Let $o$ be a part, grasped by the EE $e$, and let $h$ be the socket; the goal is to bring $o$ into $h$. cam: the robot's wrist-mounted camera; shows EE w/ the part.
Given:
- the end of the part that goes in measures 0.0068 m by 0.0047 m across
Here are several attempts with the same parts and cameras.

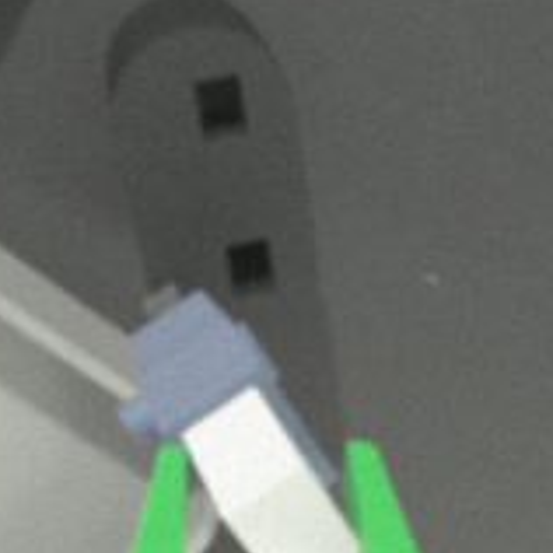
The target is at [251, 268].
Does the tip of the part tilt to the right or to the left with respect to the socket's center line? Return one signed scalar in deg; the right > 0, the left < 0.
-9
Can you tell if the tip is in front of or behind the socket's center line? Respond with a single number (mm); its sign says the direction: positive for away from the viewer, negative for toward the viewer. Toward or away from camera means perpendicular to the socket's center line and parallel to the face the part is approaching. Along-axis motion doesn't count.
+3
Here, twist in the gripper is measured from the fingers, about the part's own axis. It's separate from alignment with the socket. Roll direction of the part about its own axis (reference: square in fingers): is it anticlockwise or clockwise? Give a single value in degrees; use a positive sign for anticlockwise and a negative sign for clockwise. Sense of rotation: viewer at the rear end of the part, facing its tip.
+31
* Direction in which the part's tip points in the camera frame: [-0.27, -0.37, 0.89]
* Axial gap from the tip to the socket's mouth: 1 mm

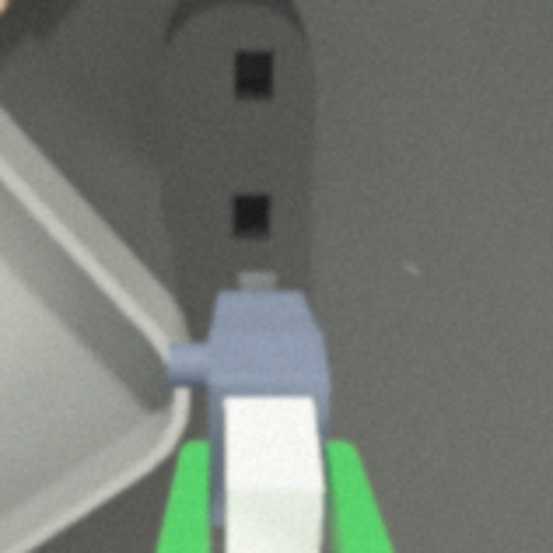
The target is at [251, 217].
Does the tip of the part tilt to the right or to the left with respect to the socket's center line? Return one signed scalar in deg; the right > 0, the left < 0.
0
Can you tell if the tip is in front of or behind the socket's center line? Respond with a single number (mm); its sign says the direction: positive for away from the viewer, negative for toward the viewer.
0
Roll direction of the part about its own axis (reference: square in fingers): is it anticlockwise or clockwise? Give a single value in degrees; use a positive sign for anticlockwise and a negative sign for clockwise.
0
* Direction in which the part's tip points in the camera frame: [-0.01, -0.43, 0.90]
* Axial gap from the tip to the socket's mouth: 27 mm

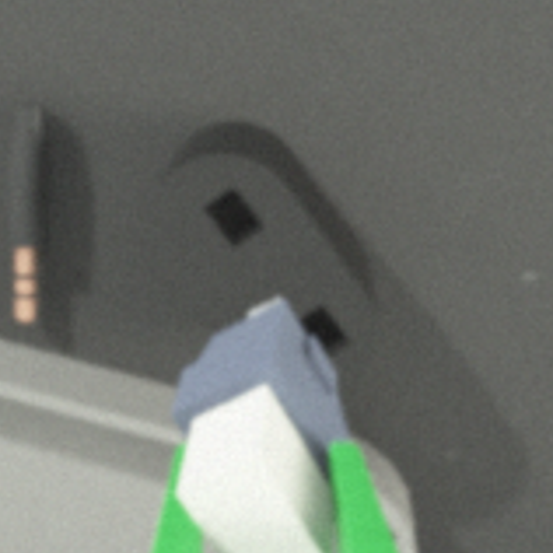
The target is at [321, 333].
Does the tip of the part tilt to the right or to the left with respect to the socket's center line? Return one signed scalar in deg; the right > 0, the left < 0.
0
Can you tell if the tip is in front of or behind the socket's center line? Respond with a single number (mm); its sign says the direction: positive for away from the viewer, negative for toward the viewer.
-9
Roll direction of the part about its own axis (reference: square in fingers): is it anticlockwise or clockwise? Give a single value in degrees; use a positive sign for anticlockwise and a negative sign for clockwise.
+31
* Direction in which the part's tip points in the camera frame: [0.07, -0.33, 0.94]
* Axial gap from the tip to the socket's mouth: 19 mm
